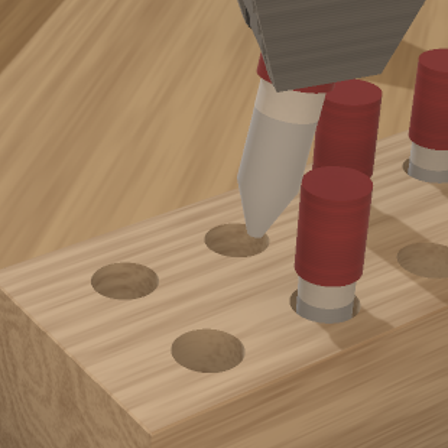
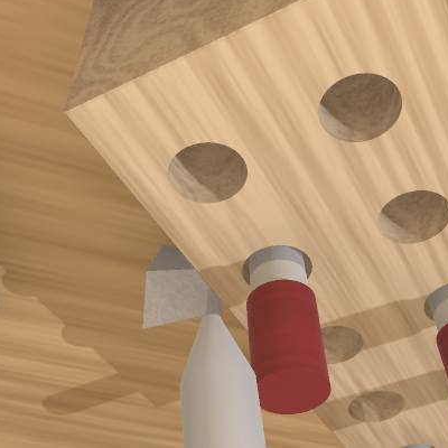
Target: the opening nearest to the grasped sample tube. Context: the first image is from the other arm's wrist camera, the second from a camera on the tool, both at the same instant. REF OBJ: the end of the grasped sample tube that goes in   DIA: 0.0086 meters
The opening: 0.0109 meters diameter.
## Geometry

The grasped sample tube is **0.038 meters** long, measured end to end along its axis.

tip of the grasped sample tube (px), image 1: [254, 234]
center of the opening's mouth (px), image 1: [208, 350]
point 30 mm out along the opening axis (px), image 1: [215, 170]
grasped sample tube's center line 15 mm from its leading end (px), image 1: [280, 134]
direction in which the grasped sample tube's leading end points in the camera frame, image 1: [-0.17, 0.87, 0.47]
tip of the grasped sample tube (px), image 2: [211, 318]
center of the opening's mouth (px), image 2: [207, 173]
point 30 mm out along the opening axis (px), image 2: [210, 364]
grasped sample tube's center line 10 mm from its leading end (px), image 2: [219, 401]
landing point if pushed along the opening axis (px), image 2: [209, 205]
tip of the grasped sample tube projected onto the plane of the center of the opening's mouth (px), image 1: [247, 347]

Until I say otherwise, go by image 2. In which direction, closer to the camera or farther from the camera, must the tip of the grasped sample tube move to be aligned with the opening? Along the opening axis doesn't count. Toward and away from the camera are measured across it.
closer

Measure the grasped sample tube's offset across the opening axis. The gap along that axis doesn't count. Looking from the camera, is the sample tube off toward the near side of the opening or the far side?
Far side

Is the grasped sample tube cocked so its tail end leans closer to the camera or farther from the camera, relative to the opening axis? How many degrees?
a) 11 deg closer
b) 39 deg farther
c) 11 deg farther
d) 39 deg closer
c

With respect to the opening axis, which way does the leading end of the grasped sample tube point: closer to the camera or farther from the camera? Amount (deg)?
11 deg closer

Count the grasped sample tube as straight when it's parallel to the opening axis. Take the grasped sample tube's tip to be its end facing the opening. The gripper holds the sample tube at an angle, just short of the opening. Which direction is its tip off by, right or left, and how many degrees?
Left, 5 degrees

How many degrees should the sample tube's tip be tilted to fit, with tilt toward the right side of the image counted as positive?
5°
